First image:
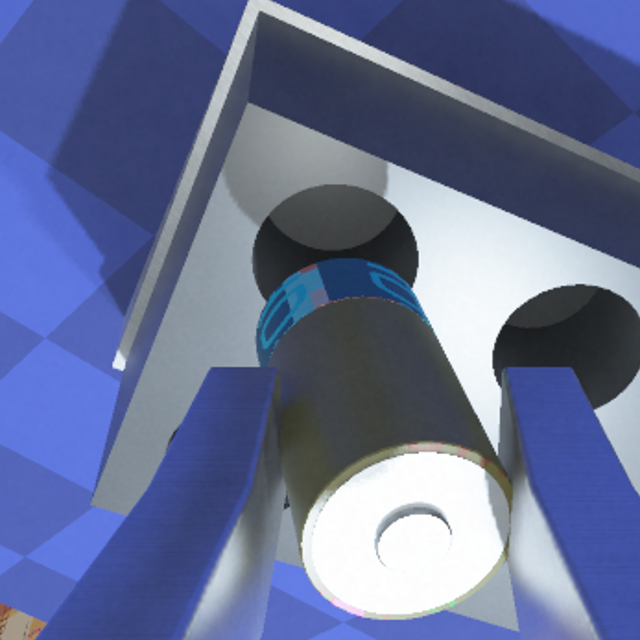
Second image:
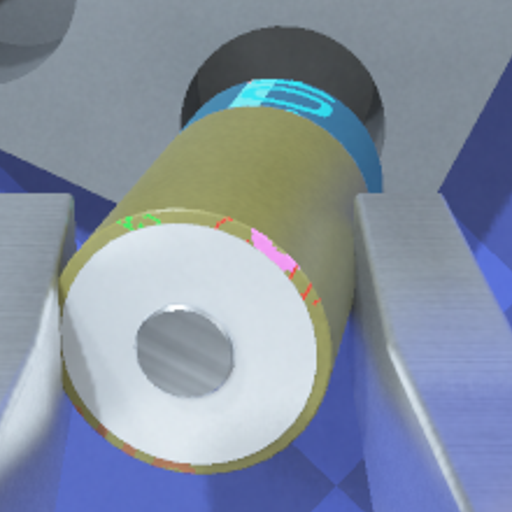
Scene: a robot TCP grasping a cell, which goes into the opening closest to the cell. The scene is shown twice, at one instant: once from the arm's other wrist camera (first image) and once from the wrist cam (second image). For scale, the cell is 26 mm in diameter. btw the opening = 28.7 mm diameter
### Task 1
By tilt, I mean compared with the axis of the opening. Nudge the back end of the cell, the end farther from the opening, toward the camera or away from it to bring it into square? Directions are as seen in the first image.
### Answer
Away from it
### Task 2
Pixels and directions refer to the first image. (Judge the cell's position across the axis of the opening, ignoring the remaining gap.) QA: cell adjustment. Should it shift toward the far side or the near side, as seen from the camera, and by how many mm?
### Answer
Far side, 0.8 mm
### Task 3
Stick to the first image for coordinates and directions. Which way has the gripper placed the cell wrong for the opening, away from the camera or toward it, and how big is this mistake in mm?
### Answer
Toward the camera, 0.8 mm.
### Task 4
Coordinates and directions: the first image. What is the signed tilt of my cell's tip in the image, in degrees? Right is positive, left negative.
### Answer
-8°
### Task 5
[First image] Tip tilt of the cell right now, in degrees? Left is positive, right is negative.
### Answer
+8°
